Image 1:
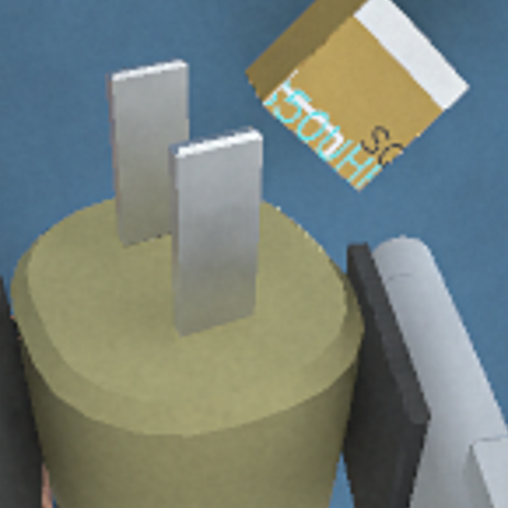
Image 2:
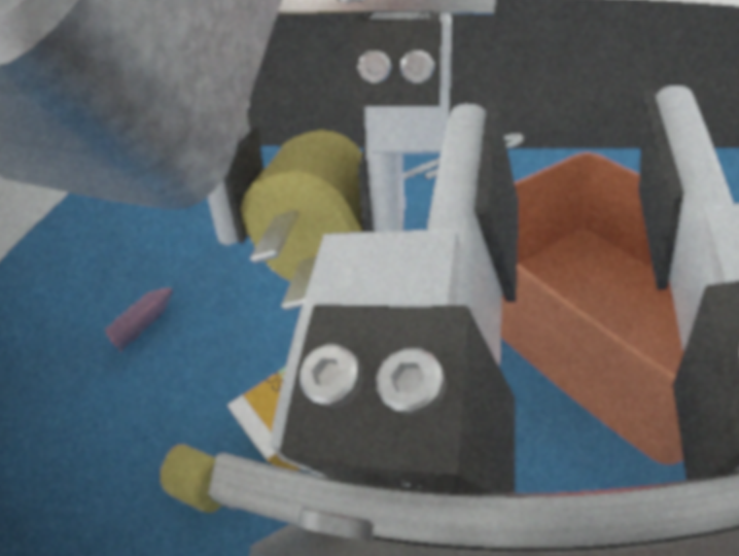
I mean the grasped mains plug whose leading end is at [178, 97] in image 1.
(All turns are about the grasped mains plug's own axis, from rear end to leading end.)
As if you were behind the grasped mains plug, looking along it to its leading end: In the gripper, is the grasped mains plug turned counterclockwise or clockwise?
Clockwise
